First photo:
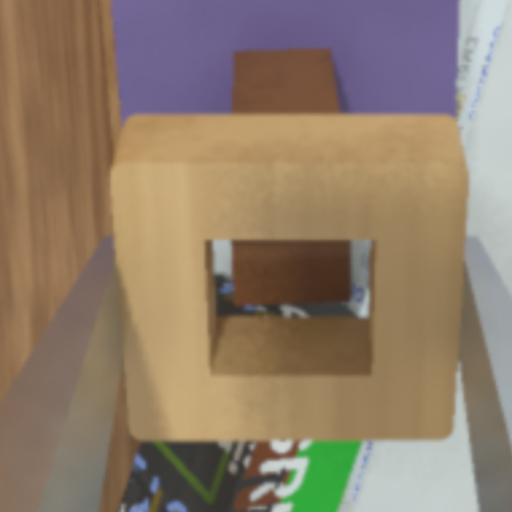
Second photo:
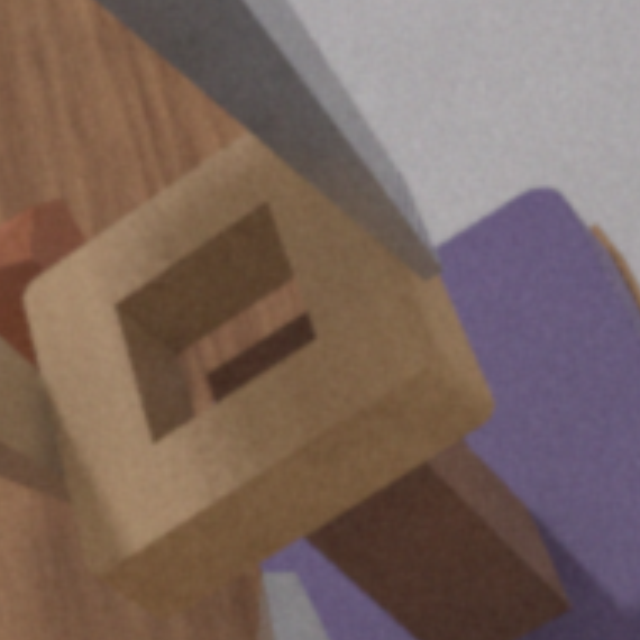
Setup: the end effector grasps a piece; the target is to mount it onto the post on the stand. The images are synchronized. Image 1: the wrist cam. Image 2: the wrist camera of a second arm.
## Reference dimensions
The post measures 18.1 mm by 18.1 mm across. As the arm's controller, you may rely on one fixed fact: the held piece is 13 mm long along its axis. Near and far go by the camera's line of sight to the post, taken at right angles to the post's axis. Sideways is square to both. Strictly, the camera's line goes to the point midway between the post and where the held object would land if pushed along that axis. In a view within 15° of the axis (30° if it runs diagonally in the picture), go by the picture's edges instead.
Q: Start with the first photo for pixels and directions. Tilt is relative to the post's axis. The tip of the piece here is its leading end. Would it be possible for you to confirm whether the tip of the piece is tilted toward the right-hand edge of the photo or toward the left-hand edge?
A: It is tilted toward the right-hand edge.
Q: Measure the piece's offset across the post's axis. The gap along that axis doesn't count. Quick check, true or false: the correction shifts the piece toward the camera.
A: False
